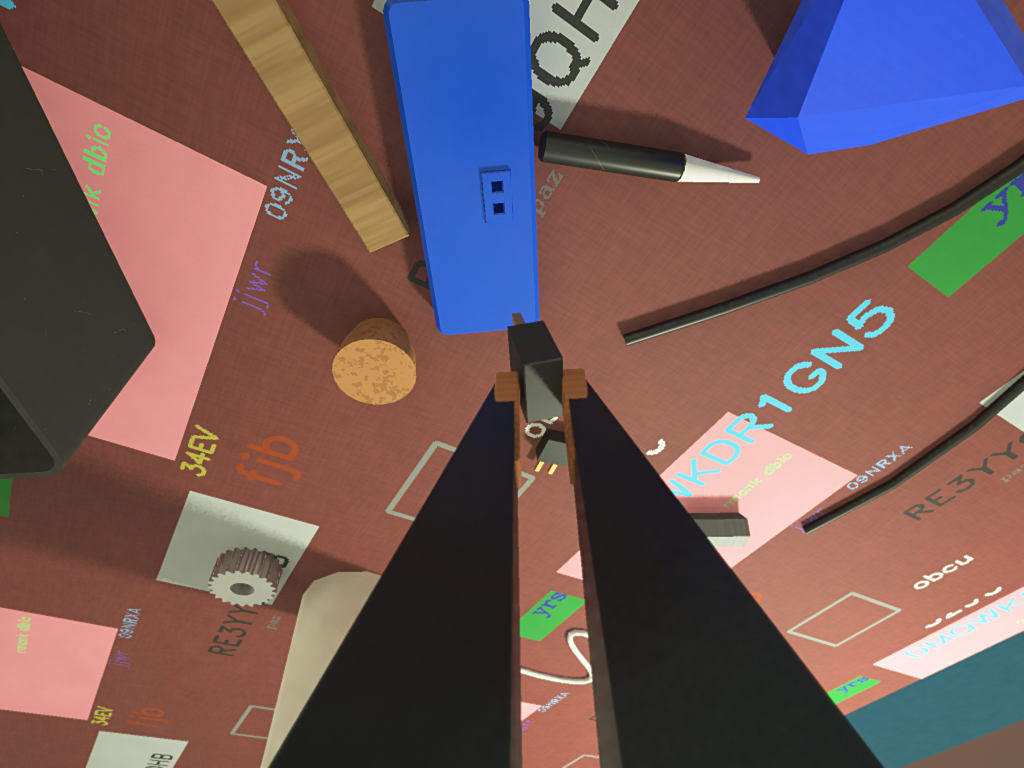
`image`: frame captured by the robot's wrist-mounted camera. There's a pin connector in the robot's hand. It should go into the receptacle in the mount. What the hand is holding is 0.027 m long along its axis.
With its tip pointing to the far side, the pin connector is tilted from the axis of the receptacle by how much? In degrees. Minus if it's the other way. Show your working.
Tip at [517, 329]
20 mm back along its center line: [536, 373]
If it were straight, that would be at [523, 376]
The difference has a component of 0.5 px to the near side
At about 3.31 px/mm, that's 0.5 / 3.31 = 0.2 mm
Its rear end leans asin(0.2 / 20) = 1° that way, so its tip points to the far side
Answer: 1
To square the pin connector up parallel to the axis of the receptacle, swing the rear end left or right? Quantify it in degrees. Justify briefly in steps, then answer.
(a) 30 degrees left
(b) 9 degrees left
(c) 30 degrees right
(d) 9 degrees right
Tip at [517, 329]
20 mm back along its center line: [536, 373]
If it were straight, that would be at [523, 376]
The difference has a component of 12.8 px right
At about 4.22 px/mm, that's 12.8 / 4.22 = 3.0 mm
Its rear end leans asin(3.0 / 20) = 9° that way, so its tip points left
Answer: b
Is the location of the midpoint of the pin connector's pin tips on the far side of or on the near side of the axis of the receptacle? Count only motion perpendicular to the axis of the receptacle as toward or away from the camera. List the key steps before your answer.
Tip at [517, 329], receptacle at [497, 197]
Gap along the axis ≈ 76.1 mm
Pushed straight in, it lands at [501, 217]
Its miss has a component of 19.8 px to the far side
Scale that way ≈ 2.66 px/mm
Offset = 19.8 / 2.66 = 7.4 mm
Answer: far side
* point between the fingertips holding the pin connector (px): [540, 383]
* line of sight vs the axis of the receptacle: 20 degrees
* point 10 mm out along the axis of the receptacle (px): [499, 208]
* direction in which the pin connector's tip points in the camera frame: [-0.22, -0.59, 0.78]
